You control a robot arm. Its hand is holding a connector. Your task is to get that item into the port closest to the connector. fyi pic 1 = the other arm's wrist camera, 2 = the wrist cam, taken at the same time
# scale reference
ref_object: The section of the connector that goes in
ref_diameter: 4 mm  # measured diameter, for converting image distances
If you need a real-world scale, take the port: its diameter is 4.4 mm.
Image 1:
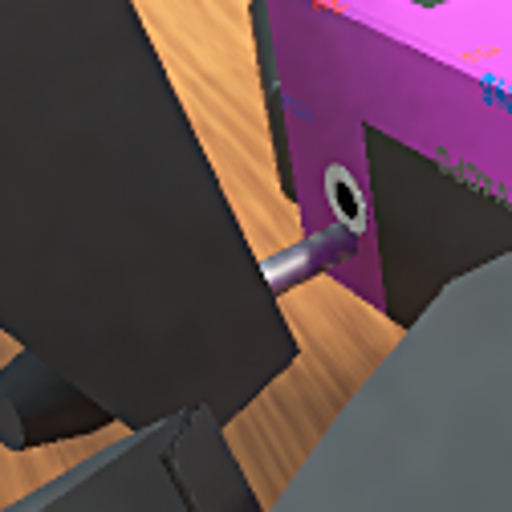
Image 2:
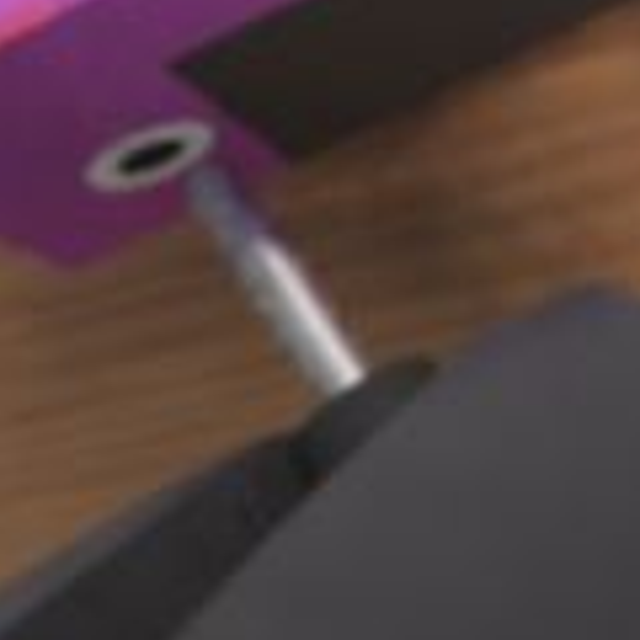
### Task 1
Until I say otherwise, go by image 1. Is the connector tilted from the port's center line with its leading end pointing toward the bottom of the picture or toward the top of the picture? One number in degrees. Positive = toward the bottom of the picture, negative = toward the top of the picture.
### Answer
-3
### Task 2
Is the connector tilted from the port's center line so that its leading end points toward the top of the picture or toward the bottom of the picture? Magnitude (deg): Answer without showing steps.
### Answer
Up, 3°
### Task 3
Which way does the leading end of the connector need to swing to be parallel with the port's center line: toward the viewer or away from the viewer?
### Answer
Toward
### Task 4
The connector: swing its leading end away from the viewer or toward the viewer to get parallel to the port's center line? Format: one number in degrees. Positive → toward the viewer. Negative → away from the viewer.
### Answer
11
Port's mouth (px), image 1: (346, 199)
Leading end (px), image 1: (348, 237)
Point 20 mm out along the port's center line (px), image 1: (177, 269)
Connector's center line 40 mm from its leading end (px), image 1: (23, 406)
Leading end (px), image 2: (208, 175)
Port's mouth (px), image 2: (150, 156)
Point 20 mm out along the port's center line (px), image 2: (272, 460)
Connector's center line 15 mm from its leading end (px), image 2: (335, 369)
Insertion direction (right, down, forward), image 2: [-0.40, -0.88, 0.27]
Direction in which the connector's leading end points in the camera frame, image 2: [-0.56, -0.76, 0.33]
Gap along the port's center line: 1.5 mm
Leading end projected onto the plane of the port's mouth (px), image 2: (199, 154)
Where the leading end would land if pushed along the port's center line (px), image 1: (360, 232)
